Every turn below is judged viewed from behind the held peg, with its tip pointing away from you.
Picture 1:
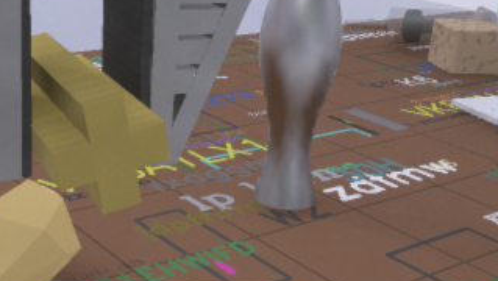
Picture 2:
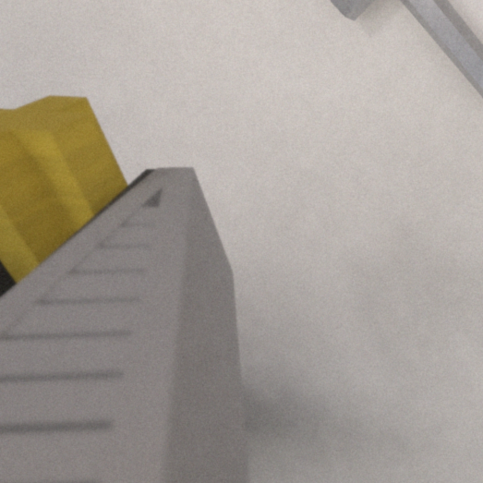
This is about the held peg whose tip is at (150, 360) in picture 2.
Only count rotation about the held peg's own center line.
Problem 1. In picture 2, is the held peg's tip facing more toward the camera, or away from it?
away

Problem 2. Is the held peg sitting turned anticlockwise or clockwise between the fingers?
clockwise
